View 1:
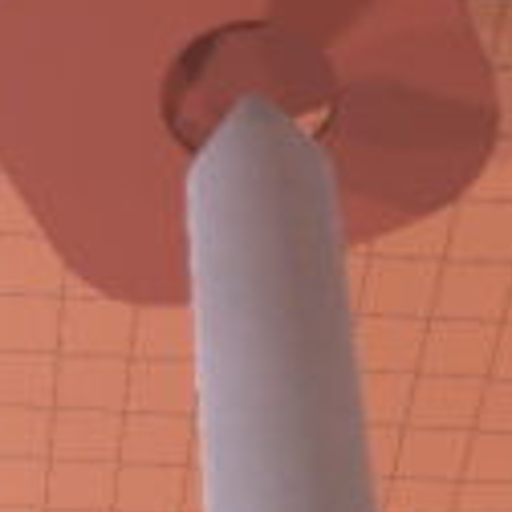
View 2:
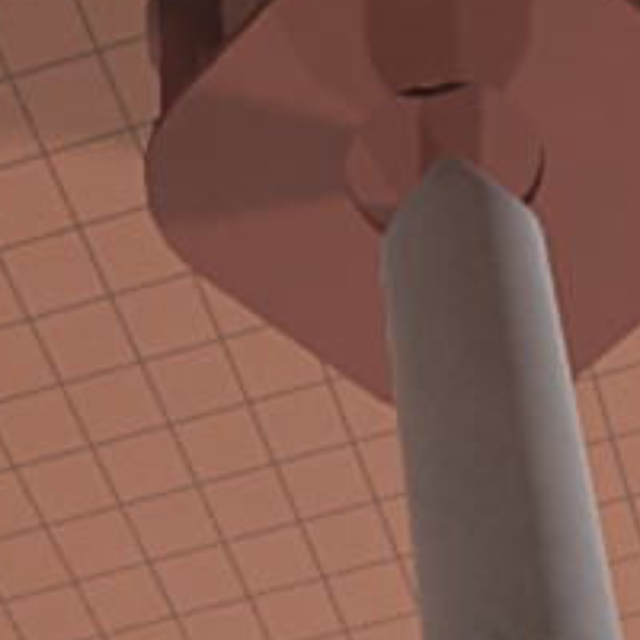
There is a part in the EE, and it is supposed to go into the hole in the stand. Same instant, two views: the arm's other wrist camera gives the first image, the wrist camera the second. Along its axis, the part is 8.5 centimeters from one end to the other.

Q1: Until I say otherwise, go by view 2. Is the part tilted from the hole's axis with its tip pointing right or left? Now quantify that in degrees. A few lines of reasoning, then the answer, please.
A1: Tip at (449, 171)
30 mm back along its center line: (490, 443)
If it were straight, that would be at (490, 443)
The difference has a component of 0.0 px right
At about 16.4 px/mm, that's 0.0 / 16.4 = 0.0 mm
Its tail end leans asin(0.0 / 30) = 0° that way
Final answer: 0°

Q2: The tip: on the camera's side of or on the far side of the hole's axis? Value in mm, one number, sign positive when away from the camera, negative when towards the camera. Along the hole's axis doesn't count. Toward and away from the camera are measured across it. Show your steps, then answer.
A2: View 2: tip at (449, 171), hole at (445, 168)
View 1: tip at (254, 108), hole at (249, 97)
Let g be the gap along the axis, d the offset away from view 2's camera, and s the offset to the right in view 2
s ≈ 0.2 mm
In view 2 it looks 0.3 mm out along the axis: 0.55 g + 0.83 d = 0.3
In view 1 it looks 0.9 mm out along the axis: 0.56 g - 0.27 d + 0.78 s = 0.9
Solving: g = 1.1 mm, d = -0.4 mm
Final answer: -0.4

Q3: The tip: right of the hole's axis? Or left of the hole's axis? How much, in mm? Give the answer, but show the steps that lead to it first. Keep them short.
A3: Tip at (449, 171), hole at (445, 168)
Gap along the axis ≈ 1.0 mm
Pushed straight in, it lands at (447, 163)
Its miss has a component of 3.4 px right
Scale that way ≈ 14.26 px/mm
Offset = 3.4 / 14.26 = 0.2 mm
Final answer: right, 0.2 mm

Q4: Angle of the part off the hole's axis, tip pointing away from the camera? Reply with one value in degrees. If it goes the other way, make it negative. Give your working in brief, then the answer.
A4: Tip at (449, 171)
30 mm back along its center line: (490, 443)
If it were straight, that would be at (490, 443)
The difference has a component of 0.0 px towards the camera
At about 12.58 px/mm, that's 0.0 / 12.58 = 0.0 mm
Its tail end leans asin(0.0 / 30) = 0° that way
Final answer: 0
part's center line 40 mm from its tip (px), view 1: (286, 458)
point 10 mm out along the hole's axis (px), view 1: (256, 173)
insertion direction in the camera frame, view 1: [-0.01, -0.72, 0.70]
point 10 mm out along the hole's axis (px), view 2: (457, 250)
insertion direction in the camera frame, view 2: [-0.05, -0.69, 0.72]
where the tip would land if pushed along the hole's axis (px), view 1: (253, 101)
